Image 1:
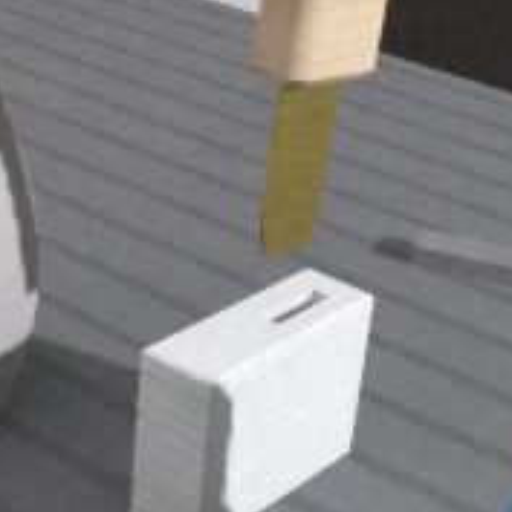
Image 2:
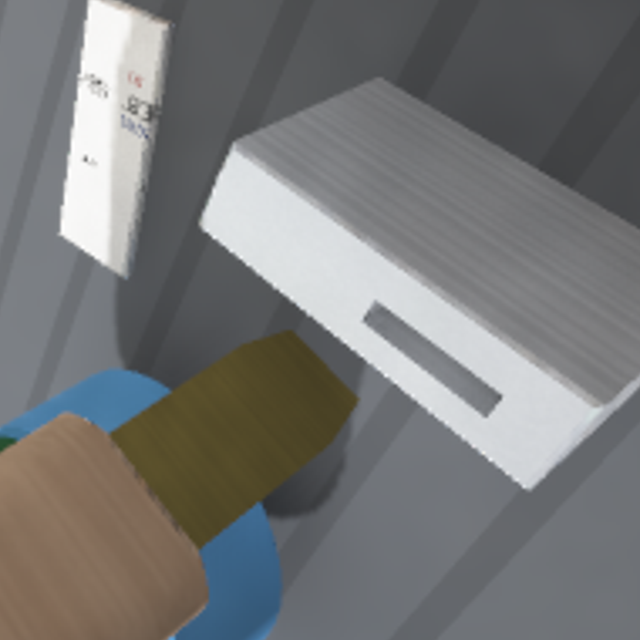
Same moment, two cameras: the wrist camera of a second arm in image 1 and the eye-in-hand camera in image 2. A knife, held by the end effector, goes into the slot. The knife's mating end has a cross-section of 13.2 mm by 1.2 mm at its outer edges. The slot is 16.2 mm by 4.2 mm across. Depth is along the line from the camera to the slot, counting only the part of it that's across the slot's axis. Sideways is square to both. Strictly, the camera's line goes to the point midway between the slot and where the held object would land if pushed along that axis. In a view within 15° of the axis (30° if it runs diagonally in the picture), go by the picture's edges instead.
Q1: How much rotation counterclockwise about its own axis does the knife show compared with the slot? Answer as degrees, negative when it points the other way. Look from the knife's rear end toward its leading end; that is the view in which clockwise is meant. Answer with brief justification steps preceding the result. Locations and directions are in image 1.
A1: Across its leading end, its midline runs from [262, 256] to [304, 245]
Matched to the slot, that would run from [266, 258] to [300, 243]
So it's rolled about 11° clockwise
Answer: -11
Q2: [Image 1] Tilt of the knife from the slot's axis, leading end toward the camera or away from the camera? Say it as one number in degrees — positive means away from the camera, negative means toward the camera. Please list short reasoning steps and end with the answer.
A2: Leading end at [283, 251]
30 mm back along its center line: [308, 93]
If it were straight, that would be at [302, 92]
The difference has a component of 0.0 px toward the camera
At about 1.97 px/mm, that's 0.0 / 1.97 = 0.0 mm
Its rear end leans asin(0.0 / 30) = 0° that way
Answer: 0
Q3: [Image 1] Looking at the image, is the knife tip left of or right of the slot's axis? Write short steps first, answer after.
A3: Leading end at [283, 251], slot at [295, 306]
Gap along the axis ≈ 13.3 mm
Pushed straight in, it lands at [276, 315]
Its miss has a component of 18.3 px left
Scale that way ≈ 5.4 px/mm
Offset = 18.3 / 5.4 = 3.4 mm
Answer: Left
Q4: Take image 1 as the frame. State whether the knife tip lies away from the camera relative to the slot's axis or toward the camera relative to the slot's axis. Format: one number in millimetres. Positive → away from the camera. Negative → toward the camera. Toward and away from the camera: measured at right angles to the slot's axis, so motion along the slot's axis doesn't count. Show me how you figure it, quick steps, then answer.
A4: Image 1: leading end at [283, 251], slot at [295, 306]
Image 2: leading end at [323, 364], slot at [428, 356]
Let g be the gap along the axis, d the offset away from image 1's camera, and s the offset to the right in image 1
s ≈ -3.4 mm
In image 1 it looks 9.6 mm out along the axis: 0.88 g + 0.47 d = 9.6
In image 2 it looks 9.3 mm out along the axis: 0.64 g - 0.56 d + 0.52 s = 9.3
Solving: g = 13.3 mm, d = -4.5 mm
Answer: -4.5
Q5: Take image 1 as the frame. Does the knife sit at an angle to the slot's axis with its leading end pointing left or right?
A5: Left
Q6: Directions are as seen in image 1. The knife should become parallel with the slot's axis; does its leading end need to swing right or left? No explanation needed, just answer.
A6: Right
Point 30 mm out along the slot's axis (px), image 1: [314, 157]
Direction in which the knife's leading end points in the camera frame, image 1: [-0.11, 0.86, 0.49]
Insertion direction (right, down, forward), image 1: [-0.08, 0.87, 0.49]
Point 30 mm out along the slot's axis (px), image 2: [276, 467]
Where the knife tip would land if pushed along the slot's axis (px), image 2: [386, 322]
